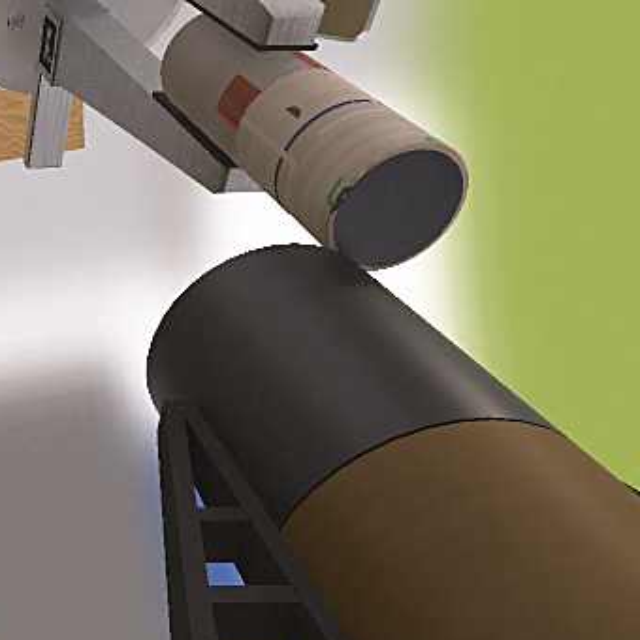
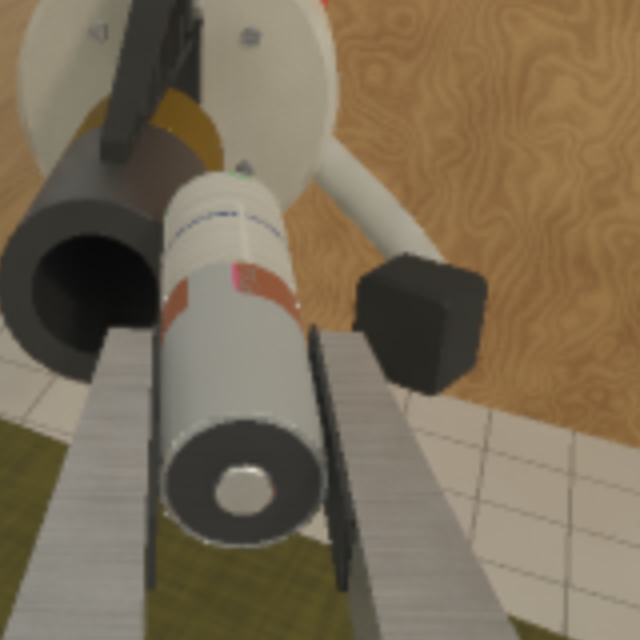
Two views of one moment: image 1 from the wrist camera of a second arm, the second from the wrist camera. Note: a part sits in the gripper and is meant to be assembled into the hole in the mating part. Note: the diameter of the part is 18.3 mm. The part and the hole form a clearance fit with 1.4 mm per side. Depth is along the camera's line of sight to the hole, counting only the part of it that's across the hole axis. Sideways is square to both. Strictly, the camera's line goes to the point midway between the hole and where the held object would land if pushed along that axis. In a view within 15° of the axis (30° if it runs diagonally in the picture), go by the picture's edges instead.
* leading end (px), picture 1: [398, 210]
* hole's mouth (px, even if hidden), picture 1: [261, 351]
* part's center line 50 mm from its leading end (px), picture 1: [241, 87]
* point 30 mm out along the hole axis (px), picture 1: [194, 269]
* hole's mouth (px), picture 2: [95, 296]
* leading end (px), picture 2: [223, 226]
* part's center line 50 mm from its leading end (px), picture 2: [237, 407]
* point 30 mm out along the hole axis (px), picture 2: [60, 382]
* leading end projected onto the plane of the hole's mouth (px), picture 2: [223, 224]
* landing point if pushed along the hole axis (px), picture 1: [402, 213]

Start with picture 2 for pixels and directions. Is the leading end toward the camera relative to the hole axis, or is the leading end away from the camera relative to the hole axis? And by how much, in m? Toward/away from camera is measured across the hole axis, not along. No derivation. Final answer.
toward, 0.0181 m

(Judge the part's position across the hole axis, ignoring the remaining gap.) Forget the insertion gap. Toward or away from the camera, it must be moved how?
Away from the camera

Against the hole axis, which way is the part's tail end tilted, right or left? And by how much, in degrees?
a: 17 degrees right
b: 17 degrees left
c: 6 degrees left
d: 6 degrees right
d

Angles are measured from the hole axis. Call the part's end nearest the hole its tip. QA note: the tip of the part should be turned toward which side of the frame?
Right

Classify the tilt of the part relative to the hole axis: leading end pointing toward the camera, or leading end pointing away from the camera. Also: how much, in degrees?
toward, 3 degrees
